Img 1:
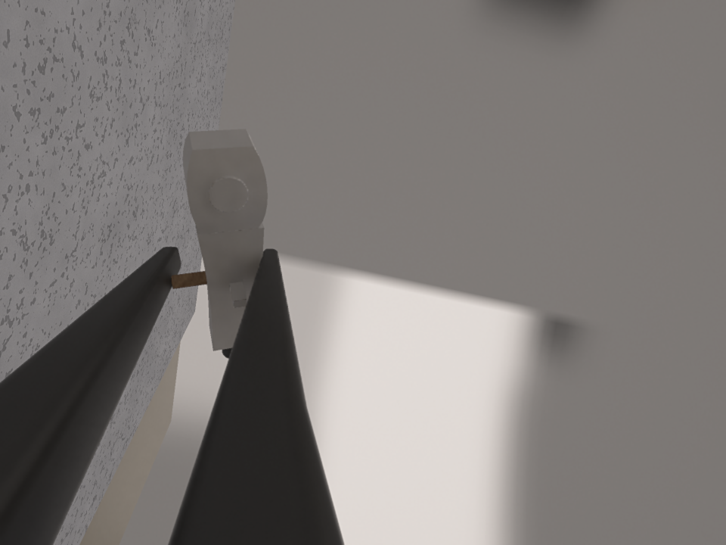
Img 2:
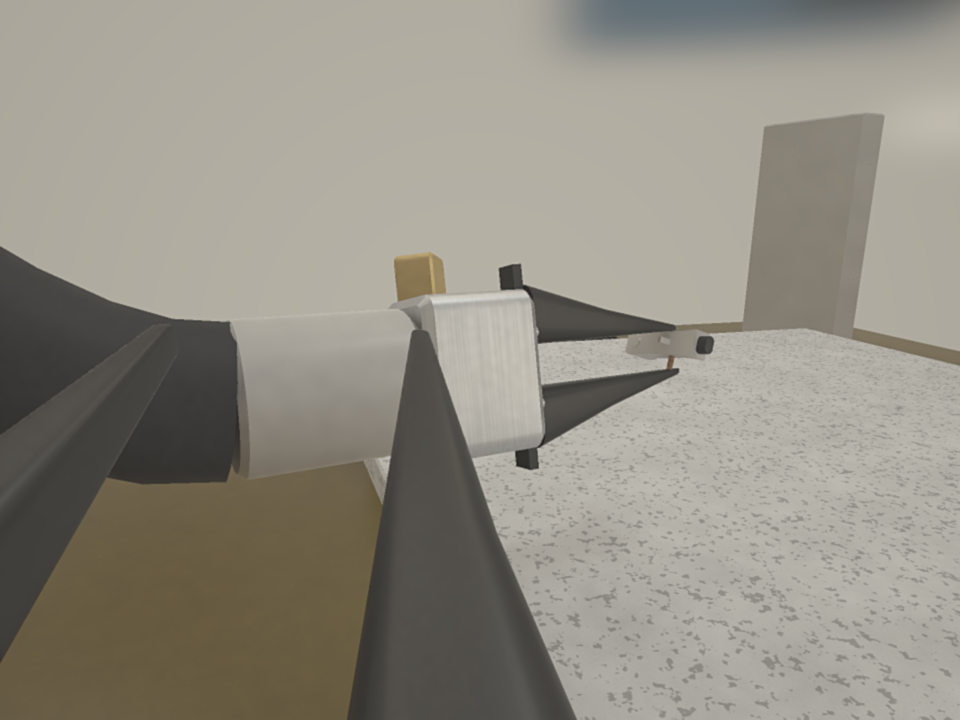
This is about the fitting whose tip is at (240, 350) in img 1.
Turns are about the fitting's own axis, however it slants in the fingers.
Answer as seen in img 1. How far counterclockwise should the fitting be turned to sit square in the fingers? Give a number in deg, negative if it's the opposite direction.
-19
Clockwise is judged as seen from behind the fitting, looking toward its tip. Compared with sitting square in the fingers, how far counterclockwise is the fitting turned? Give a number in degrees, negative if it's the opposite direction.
19
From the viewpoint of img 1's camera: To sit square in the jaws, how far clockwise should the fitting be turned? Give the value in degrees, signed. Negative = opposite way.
19
